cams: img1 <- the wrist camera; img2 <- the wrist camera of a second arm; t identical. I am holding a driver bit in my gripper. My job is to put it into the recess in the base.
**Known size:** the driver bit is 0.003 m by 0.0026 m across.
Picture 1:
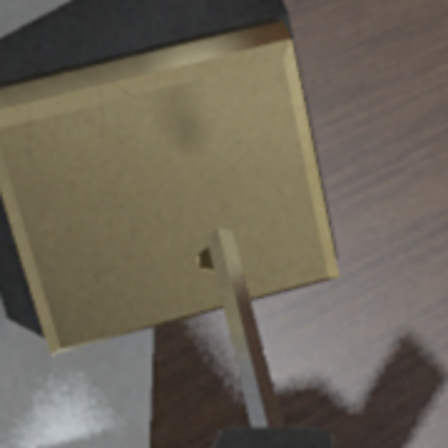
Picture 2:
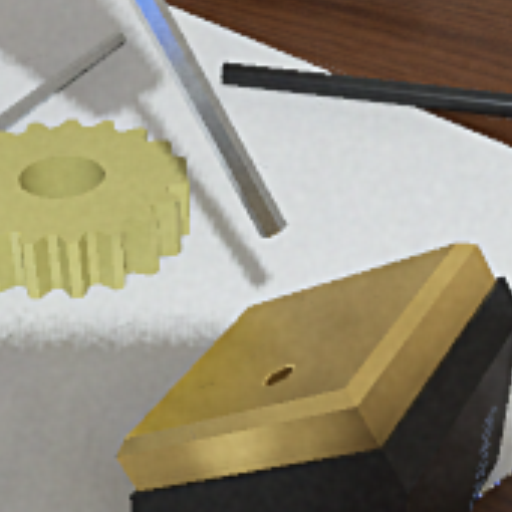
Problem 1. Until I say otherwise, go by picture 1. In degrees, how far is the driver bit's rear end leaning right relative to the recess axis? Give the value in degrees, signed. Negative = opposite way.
-1
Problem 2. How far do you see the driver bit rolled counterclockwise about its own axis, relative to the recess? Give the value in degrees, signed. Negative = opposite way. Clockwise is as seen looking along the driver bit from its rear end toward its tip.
2
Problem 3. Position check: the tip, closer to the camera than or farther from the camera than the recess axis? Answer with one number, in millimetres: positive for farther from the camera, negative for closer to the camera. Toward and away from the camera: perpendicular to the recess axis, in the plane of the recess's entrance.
-9.4
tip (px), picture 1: (220, 238)
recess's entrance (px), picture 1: (213, 258)
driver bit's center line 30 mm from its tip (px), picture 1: (263, 410)
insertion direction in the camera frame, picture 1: [-0.27, -0.44, 0.85]
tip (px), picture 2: (275, 232)
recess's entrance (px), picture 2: (278, 375)
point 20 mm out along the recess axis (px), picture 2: (178, 204)
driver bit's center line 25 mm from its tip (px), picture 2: (153, 11)
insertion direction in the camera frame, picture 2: [0.50, 0.82, 0.27]
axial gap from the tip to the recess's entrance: 11.3 mm
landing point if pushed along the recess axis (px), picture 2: (326, 324)
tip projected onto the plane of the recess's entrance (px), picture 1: (204, 183)
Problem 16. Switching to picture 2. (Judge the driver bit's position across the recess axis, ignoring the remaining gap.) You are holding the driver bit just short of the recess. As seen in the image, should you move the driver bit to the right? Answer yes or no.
No
